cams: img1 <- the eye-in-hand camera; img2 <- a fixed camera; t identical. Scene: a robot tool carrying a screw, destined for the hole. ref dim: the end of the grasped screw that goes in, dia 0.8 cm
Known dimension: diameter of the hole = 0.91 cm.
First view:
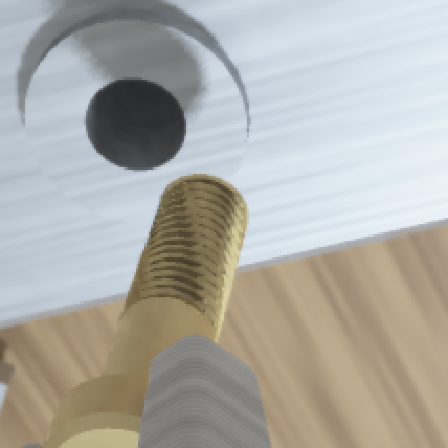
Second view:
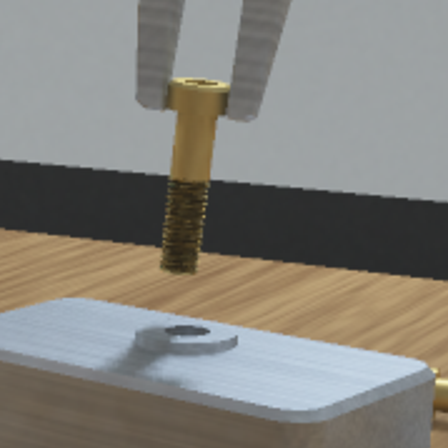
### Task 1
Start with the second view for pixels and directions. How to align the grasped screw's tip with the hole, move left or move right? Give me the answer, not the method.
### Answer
Right
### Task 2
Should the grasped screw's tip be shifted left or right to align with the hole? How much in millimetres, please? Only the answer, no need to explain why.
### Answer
Right, 2 mm
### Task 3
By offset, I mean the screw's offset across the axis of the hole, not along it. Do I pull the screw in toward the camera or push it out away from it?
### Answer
Pull it in toward the camera, 7 mm.
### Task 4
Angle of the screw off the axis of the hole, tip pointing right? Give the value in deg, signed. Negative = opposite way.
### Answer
-5
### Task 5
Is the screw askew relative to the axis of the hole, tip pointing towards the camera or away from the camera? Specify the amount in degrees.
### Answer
Away, 1°
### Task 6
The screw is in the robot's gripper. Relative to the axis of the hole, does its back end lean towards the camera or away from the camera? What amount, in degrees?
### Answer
Towards, 1°
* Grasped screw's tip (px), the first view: [204, 211]
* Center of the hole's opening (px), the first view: [135, 125]
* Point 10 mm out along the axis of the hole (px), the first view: [121, 178]
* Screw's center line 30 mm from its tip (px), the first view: [138, 429]
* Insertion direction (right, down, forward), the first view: [0.07, -0.59, 0.81]
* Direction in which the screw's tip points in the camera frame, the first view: [0.14, -0.63, 0.76]
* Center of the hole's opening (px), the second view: [186, 330]
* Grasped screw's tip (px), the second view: [178, 271]
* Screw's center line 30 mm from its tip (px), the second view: [196, 117]
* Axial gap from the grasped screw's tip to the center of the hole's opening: 10 mm
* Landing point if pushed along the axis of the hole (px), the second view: [176, 322]
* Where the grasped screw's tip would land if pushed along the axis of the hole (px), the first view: [215, 155]
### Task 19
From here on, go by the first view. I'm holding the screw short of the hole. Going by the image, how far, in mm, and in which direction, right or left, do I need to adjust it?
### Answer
8 mm, left
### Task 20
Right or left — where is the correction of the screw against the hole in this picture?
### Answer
Left
